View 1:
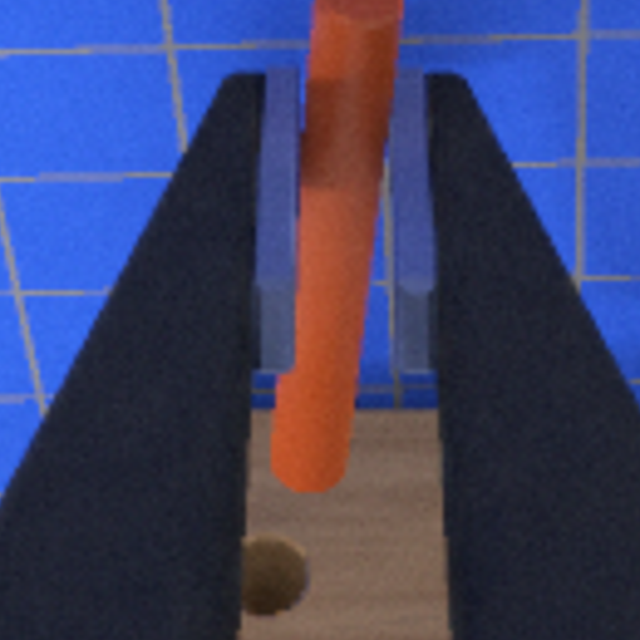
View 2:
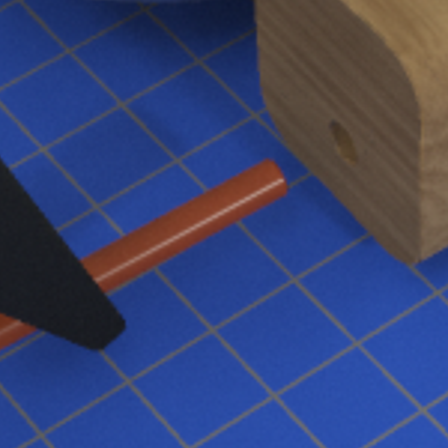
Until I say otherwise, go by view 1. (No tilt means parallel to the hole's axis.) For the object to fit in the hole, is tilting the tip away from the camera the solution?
Yes

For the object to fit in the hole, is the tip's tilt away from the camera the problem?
No

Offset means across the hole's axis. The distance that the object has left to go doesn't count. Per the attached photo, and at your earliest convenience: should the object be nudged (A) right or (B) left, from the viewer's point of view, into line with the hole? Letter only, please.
B

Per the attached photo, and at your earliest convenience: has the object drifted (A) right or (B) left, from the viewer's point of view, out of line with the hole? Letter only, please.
A

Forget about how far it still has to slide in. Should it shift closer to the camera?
Yes

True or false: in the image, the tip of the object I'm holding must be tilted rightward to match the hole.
True

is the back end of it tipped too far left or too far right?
right
